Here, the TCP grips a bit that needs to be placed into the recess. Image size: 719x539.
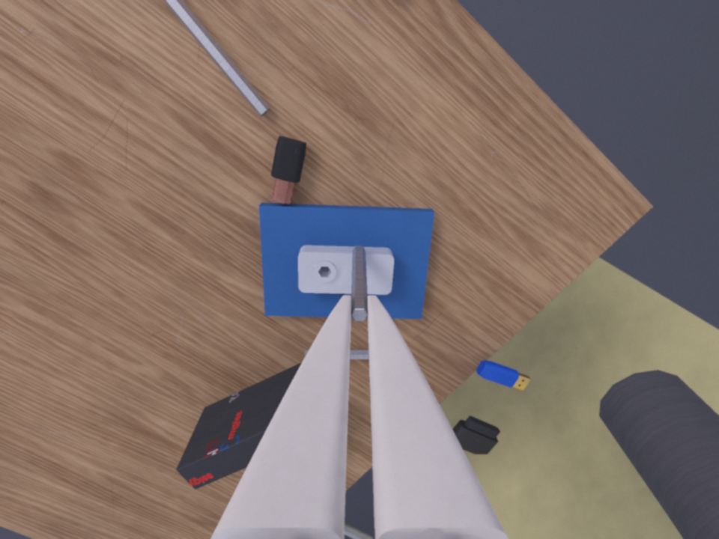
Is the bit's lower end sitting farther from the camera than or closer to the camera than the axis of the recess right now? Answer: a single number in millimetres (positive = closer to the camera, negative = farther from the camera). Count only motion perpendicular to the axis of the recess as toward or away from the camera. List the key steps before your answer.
Leading end at (358, 250), recess at (324, 272)
Gap along the axis ≈ 0.4 mm
Pushed straight in, it lands at (358, 250)
Its miss has a component of 22.3 px closer to the camera
Scale that way ≈ 1.43 px/mm
Offset = 22.3 / 1.43 = 15.6 mm
Answer: 15.6

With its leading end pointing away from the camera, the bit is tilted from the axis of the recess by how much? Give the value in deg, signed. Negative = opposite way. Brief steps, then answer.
If it were straight, the bit would be seen about 20° from end-on
It's seen about 24° from end-on
Its tail end leans 24 - 20 = 4° farther from the camera, so its leading end points closer to the camera
Answer: -4

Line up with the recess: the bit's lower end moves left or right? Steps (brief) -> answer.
Leading end at (358, 250), recess at (324, 272)
Gap along the axis ≈ 0.4 mm
Pushed straight in, it lands at (358, 250)
Its miss has a component of 33.9 px right
Scale that way ≈ 1.54 px/mm
Offset = 33.9 / 1.54 = 22.0 mm
Answer: Left

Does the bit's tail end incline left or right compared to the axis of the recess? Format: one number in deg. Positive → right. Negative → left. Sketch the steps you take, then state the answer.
Leading end at (358, 250)
50 mm back along its center line: (359, 288)
If it were straight, that would be at (362, 283)
The difference has a component of 2.8 px left
At about 1.89 px/mm, that's 2.8 / 1.89 = 1.5 mm
Its tail end leans asin(1.5 / 50) = 2° that way, so its leading end points right
Answer: -2

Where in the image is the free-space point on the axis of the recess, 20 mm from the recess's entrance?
(323, 284)

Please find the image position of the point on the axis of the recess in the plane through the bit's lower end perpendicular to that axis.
(324, 272)
